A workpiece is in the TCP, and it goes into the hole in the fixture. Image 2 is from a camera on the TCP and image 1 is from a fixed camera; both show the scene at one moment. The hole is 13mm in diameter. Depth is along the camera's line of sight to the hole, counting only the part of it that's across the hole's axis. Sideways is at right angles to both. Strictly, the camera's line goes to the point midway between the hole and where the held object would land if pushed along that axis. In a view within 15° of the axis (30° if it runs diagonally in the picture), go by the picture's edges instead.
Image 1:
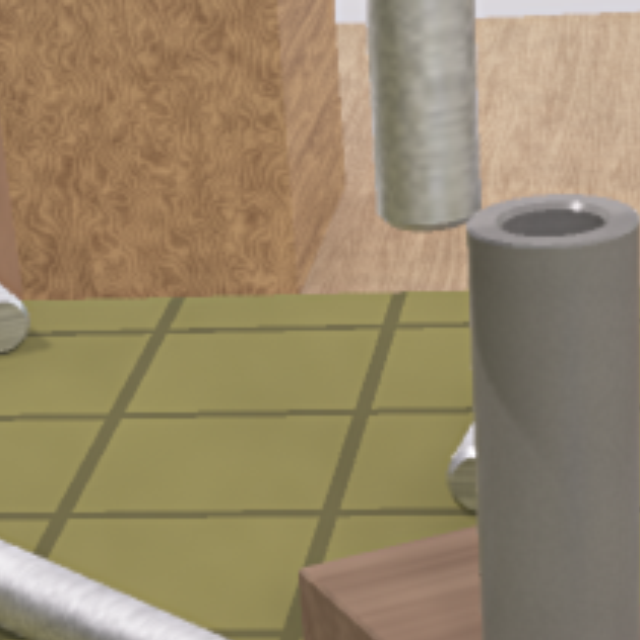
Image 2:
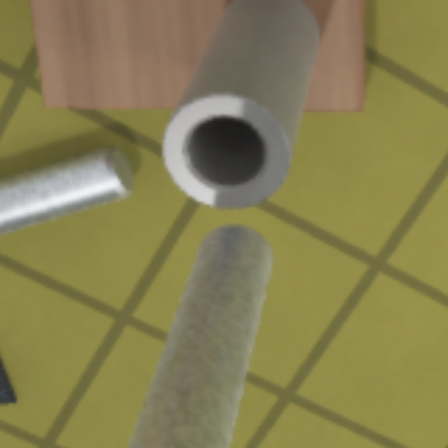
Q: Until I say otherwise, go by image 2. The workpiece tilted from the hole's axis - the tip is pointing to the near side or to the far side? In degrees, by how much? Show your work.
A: Tip at [236, 253]
50 mm back along its center line: [183, 433]
If it were straight, that would be at [183, 433]
The difference has a component of 0.0 px to the far side
At about 5.96 px/mm, that's 0.0 / 5.96 = 0.0 mm
Its back end leans asin(0.0 / 50) = 0° that way
So: 0°
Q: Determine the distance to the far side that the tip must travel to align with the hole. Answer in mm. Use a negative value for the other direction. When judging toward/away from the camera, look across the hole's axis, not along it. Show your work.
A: Image 2: tip at [236, 253], hole at [226, 153]
Image 1: tip at [429, 218], hole at [552, 218]
Let g be the gap along the axis, d the offset away from image 2's camera, and s the offset to the right in image 2
s ≈ 6.9 mm
In image 2 it looks 15.7 mm out along the axis: 0.44 g + 0.9 d - 0.03 s = 15.7
In image 1 it looks 0.7 mm out along the axis: 0.96 g - 0.04 d - 0.29 s = 0.7
Solving: g = 3.5 mm, d = 16.0 mm
So: -16.0
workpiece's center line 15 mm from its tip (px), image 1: [423, 93]
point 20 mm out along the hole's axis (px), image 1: [549, 54]
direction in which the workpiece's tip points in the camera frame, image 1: [0.07, 0.85, 0.53]
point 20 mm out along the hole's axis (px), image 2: [206, 206]
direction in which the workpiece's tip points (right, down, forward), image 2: [-0.06, -0.44, 0.89]
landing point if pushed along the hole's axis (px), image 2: [239, 243]
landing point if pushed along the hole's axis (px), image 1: [430, 247]
